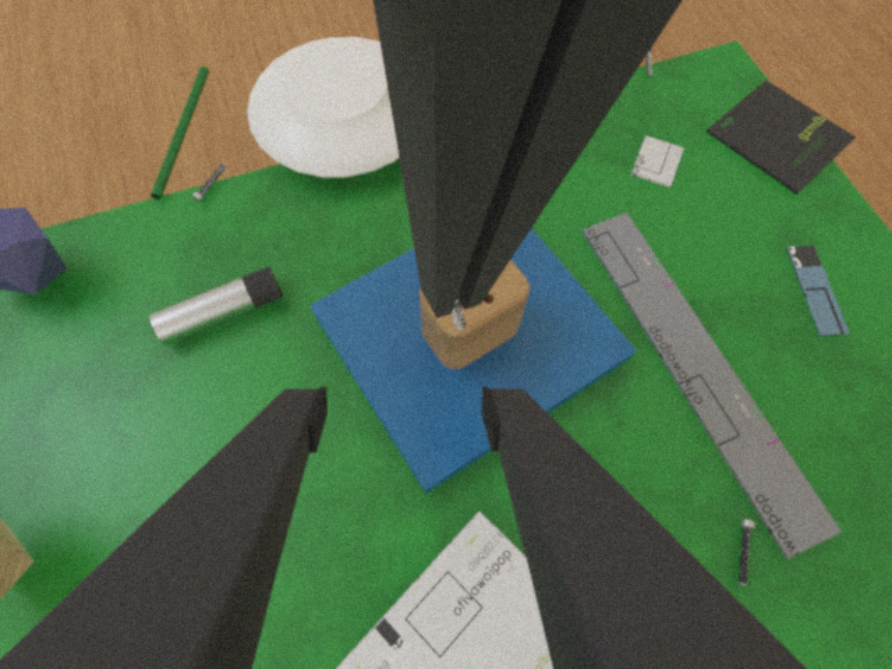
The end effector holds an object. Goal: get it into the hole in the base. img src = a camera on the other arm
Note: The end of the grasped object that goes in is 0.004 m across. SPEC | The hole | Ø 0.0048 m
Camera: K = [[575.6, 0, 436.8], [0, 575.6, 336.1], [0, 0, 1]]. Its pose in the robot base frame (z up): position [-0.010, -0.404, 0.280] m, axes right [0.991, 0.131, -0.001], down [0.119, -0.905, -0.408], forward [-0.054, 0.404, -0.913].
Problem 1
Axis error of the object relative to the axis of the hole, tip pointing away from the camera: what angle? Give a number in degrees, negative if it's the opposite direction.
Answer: 4
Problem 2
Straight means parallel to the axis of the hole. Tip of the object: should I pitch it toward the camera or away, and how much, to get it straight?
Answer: Toward, 4°
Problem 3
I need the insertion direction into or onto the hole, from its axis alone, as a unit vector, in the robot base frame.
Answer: [0.00, 0.00, -1.00]
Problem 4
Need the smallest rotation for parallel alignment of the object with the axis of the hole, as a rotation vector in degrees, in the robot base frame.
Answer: [-4, 8, 0]
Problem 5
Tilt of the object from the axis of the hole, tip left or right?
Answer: Right
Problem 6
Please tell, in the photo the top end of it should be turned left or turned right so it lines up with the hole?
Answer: right
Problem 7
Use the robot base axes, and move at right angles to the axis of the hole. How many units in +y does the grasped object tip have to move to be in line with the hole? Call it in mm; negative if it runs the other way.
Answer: 26
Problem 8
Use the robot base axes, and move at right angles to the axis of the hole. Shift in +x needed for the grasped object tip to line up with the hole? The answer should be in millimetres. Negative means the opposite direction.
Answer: 10
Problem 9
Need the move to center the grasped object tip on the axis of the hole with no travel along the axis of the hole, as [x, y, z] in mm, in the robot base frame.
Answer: [10.2, 25.9, 0.0]
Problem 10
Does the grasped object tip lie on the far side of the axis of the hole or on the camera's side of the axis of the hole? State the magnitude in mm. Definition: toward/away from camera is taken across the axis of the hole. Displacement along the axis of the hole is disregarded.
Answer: Camera's side, 26 mm
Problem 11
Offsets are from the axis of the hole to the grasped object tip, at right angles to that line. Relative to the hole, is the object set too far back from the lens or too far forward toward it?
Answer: Too far forward toward the lens, 26 mm.
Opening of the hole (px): [488, 297]
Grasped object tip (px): [461, 325]
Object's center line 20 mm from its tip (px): [455, 304]
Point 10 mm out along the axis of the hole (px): [490, 286]
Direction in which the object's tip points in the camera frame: [0.15, 0.35, 0.92]
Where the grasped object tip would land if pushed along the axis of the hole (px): [459, 348]
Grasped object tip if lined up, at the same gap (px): [493, 271]
